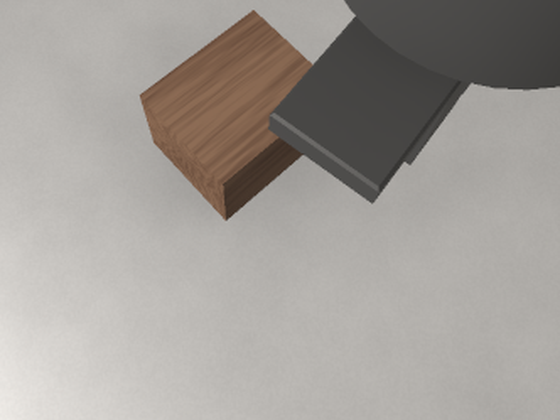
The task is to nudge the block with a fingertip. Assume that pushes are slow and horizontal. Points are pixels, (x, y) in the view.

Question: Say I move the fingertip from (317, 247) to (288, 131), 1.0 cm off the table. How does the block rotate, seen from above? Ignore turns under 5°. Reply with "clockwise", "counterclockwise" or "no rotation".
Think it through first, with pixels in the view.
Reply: In the view, it goes mostly up.
The center of mass is at (239, 117). Projected to the push's height, it's at (239, 125).
The push's line passes right of the center of mass.
Pushing up, right of the center of mass, turns it counterclockwise.
Answer: counterclockwise
